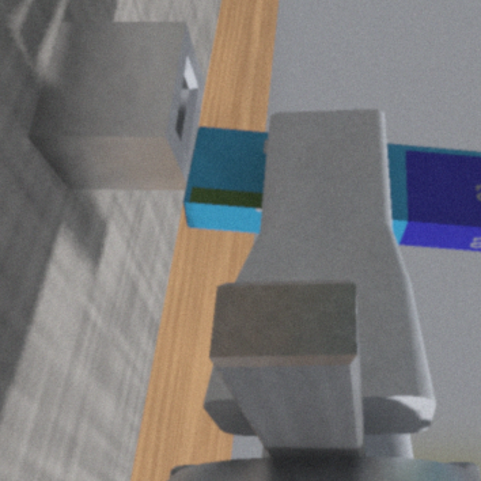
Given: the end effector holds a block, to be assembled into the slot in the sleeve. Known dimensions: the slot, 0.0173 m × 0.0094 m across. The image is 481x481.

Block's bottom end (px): (192, 176)
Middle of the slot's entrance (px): (187, 106)
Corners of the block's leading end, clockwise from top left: (198, 125), (201, 153), (186, 227), (182, 202)
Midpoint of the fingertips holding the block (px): (331, 163)
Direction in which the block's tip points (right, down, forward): [-0.99, -0.09, -0.06]
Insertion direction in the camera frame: [-1.00, 0.00, 0.03]
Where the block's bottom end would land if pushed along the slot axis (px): (141, 176)

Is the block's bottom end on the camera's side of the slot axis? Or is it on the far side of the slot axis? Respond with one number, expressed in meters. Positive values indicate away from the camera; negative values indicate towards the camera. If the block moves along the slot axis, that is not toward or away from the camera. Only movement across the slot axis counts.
-0.0345

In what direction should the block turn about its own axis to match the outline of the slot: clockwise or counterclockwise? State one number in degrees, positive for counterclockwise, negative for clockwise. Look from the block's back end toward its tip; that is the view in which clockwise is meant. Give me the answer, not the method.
5.6

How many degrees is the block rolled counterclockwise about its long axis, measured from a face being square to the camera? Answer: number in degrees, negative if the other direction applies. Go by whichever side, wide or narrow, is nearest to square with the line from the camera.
-33.4

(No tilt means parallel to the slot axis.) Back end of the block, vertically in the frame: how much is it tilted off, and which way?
5.1°, down

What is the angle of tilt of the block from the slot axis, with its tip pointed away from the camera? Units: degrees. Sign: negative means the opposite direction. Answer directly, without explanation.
-4.5

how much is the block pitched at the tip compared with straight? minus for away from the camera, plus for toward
+4.5°

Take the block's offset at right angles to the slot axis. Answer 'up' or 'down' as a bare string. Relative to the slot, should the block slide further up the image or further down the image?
up
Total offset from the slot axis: 0.0373 m
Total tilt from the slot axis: 6.8°
